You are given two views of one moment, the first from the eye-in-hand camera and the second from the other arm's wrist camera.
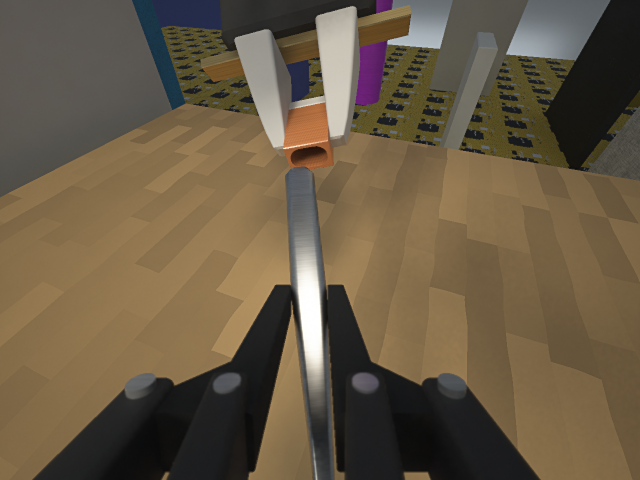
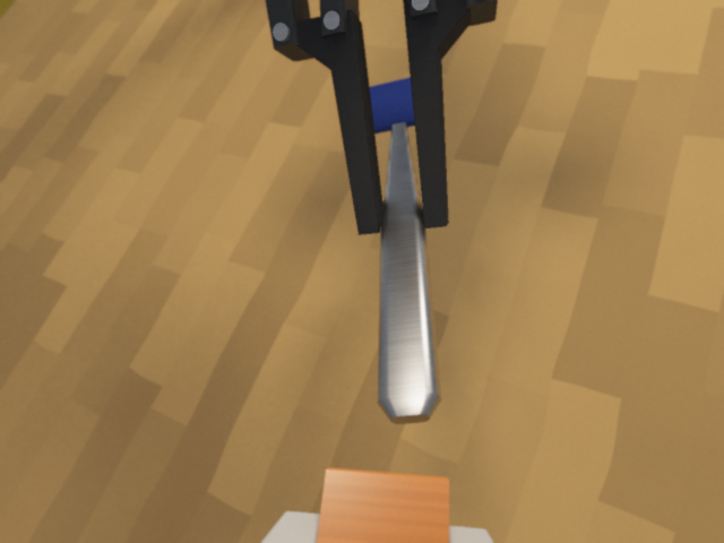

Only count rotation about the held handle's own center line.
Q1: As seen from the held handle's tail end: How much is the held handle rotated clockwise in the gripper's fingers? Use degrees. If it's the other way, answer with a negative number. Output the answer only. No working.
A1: 0.4
